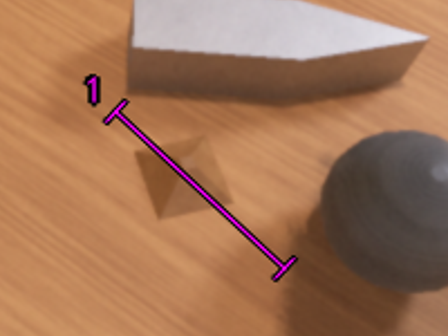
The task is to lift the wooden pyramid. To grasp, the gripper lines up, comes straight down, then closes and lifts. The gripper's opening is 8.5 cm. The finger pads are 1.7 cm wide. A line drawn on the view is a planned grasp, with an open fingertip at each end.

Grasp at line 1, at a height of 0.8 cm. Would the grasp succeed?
No
